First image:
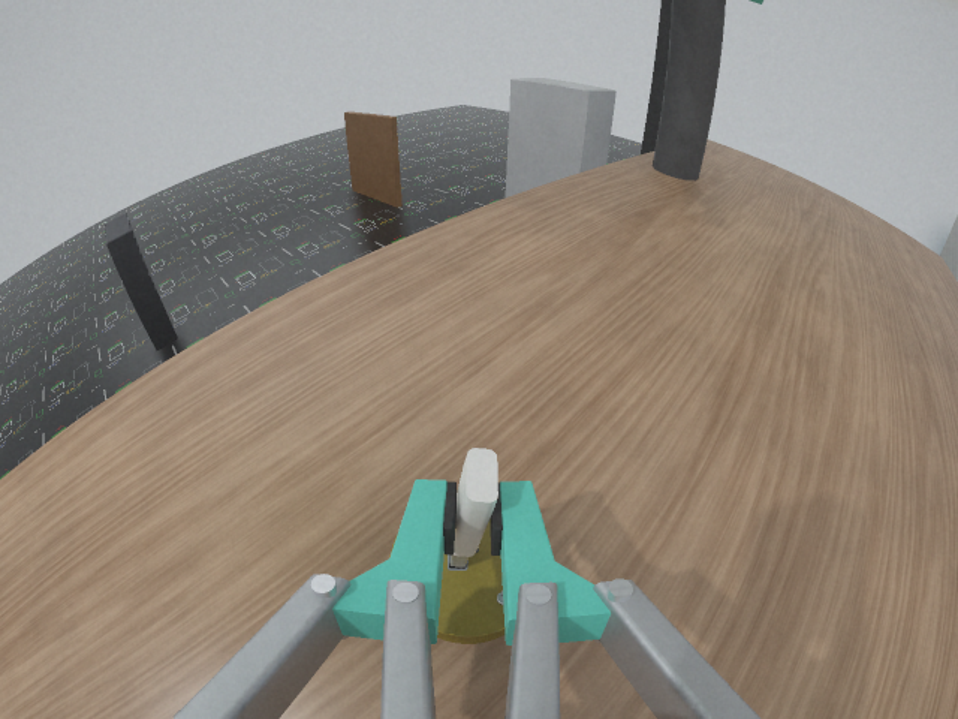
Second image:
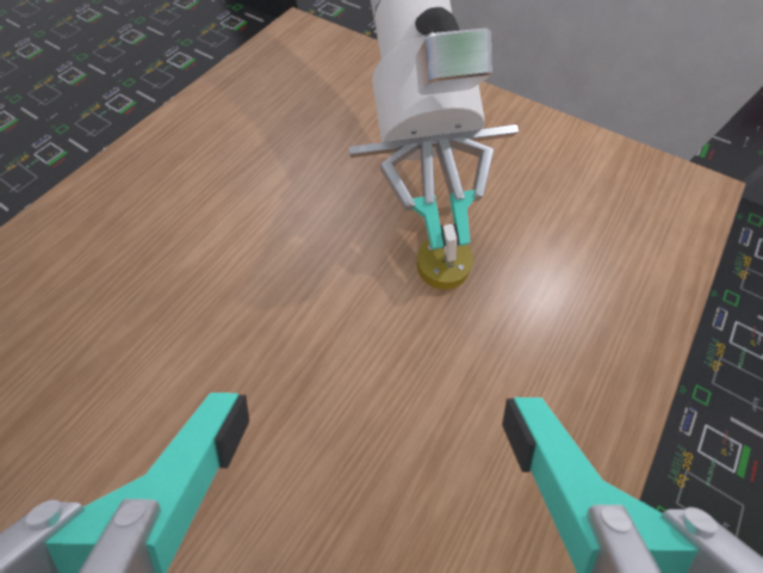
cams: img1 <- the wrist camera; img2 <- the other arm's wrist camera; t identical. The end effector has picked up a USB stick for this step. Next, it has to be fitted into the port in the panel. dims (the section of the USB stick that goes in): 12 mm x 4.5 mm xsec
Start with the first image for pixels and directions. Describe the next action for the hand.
Swing the USB stick's back end 8° left, pivoting on its tip. Then guide it straight in.
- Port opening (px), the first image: [458, 550]
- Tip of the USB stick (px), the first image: [458, 549]
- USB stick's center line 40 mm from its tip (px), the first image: [478, 484]
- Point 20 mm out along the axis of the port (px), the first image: [456, 523]
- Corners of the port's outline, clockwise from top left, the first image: [450, 531], [466, 532], [465, 569], [449, 568]
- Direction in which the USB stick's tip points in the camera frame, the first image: [-0.16, 0.73, 0.66]
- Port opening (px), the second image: [449, 260]
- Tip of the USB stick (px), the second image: [449, 260]
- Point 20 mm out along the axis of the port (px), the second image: [453, 248]
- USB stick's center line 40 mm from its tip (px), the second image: [450, 235]
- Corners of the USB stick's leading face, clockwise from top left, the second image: [445, 254], [450, 253], [454, 266], [448, 267]
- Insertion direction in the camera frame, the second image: [0.03, 0.44, 0.90]
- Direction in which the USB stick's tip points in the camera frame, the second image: [0.16, 0.40, 0.90]
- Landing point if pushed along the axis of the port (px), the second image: [449, 260]
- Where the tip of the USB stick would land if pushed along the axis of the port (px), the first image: [458, 549]
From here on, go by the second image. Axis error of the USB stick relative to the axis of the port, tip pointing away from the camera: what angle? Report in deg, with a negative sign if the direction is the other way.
4
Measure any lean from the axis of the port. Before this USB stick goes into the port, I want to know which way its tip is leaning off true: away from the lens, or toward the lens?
Away from the lens
